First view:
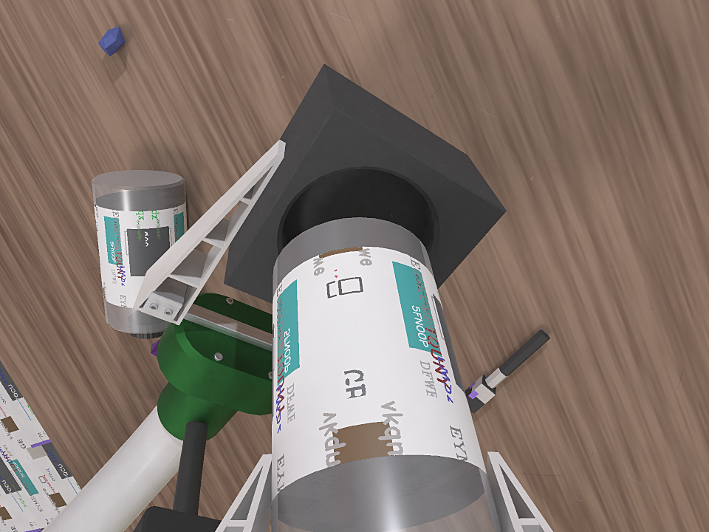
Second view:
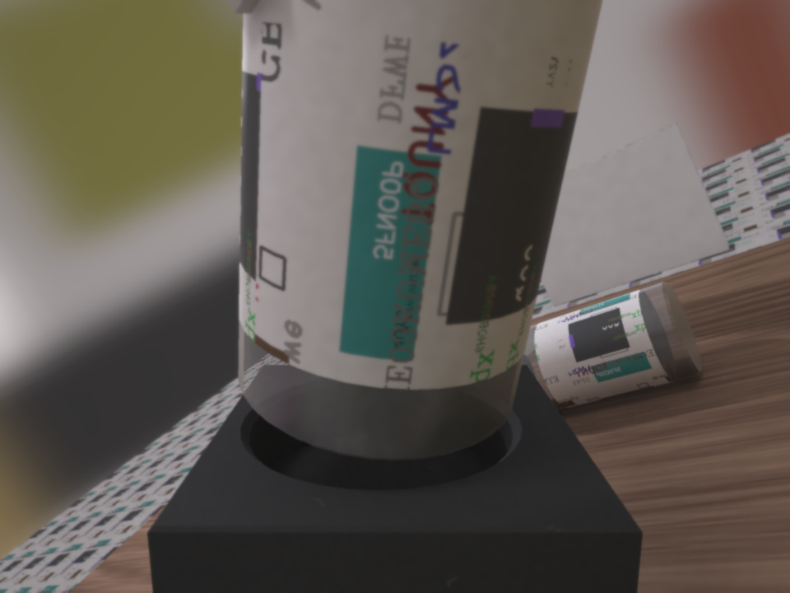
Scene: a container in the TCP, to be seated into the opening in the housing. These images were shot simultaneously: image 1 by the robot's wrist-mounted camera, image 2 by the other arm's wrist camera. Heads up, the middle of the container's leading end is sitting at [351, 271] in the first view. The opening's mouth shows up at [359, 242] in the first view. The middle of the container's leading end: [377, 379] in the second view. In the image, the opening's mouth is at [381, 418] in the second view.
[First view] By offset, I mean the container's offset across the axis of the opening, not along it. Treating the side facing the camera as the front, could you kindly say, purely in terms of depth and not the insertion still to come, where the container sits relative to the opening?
Behind it
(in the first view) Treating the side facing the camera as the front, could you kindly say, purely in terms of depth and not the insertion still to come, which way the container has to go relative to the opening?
Toward the front
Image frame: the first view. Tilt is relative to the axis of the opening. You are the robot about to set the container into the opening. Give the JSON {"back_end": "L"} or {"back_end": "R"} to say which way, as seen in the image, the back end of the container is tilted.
{"back_end": "L"}
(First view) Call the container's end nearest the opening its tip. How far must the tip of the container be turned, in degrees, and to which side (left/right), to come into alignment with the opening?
2.3 degrees, left
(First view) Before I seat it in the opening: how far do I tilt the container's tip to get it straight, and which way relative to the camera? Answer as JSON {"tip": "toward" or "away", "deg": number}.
{"tip": "away", "deg": 12.2}
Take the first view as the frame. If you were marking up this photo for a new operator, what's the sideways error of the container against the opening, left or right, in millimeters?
Left, 6 mm
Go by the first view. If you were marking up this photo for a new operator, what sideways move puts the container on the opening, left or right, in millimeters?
Right, 6 mm
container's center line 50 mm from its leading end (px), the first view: [365, 377]
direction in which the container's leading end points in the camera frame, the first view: [-0.10, -0.74, 0.67]
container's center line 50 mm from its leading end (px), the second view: [401, 170]
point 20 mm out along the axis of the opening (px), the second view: [381, 343]
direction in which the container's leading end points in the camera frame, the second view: [-0.11, 0.92, 0.38]
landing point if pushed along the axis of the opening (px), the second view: [377, 430]
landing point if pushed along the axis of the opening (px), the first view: [348, 254]
